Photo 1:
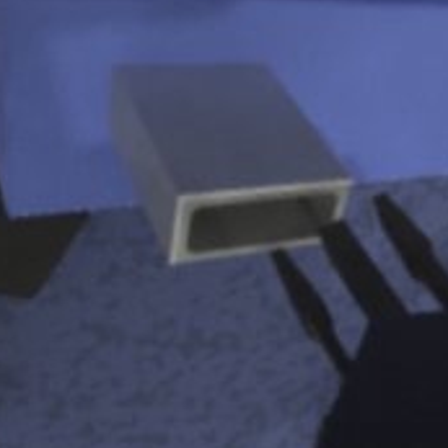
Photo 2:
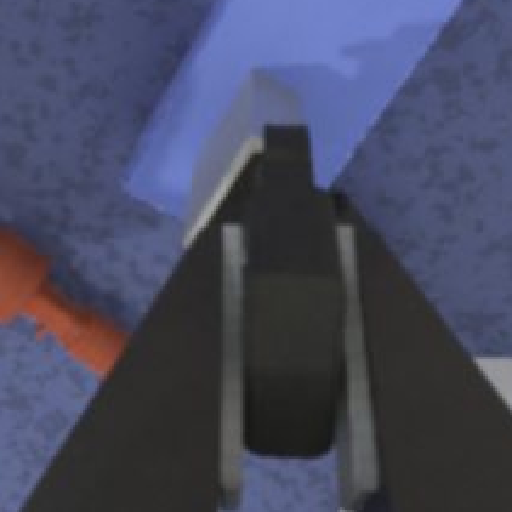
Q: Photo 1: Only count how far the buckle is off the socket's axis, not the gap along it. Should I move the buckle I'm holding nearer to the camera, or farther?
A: I should move it nearer.
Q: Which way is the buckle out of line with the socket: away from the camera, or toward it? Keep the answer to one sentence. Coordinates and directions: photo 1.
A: It is out of line away from the camera.
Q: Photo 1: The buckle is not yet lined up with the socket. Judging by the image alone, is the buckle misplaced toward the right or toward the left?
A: Toward the right
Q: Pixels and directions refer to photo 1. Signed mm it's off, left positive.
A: -5.8 mm
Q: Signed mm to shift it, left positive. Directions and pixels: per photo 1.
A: 5.8 mm
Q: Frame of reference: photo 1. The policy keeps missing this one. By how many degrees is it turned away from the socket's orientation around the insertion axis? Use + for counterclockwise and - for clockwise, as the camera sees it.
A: 29°
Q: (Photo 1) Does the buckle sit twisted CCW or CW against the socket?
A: It sits twisted 29° CCW.
